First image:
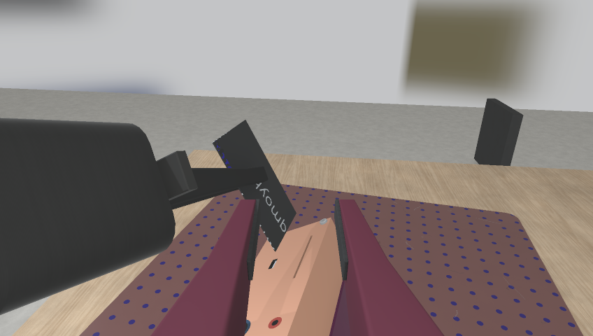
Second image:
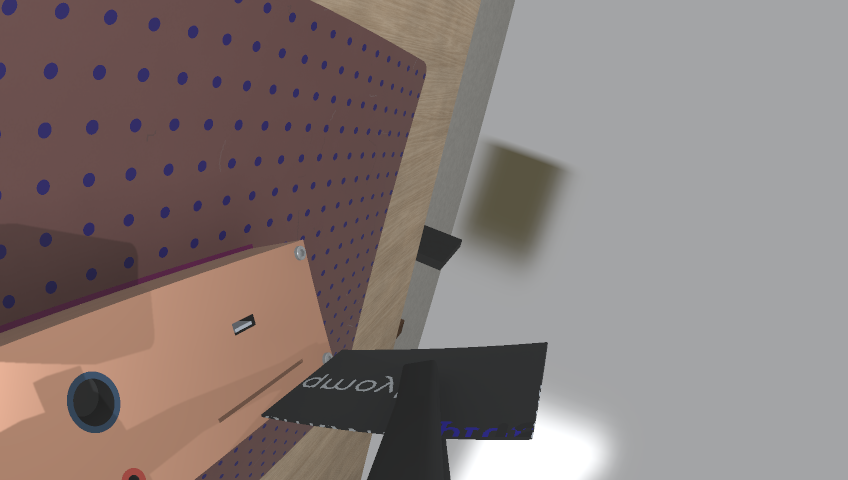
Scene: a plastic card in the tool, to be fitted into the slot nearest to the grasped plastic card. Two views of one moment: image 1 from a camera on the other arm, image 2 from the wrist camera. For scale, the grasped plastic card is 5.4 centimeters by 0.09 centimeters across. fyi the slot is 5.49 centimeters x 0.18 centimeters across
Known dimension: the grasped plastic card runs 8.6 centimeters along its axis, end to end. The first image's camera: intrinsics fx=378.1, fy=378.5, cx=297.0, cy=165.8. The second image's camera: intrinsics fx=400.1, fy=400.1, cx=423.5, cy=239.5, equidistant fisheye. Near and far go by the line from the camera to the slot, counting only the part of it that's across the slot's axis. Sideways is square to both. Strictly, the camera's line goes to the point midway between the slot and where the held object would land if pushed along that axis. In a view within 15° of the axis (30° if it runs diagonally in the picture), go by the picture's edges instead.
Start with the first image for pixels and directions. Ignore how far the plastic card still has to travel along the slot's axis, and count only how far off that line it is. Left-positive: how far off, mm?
2 mm
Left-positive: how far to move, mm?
-2 mm
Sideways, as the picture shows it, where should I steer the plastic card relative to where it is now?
Further right
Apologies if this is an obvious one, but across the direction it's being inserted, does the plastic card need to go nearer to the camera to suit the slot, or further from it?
nearer
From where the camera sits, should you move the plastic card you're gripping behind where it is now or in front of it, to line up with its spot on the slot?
In front
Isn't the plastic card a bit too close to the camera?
No
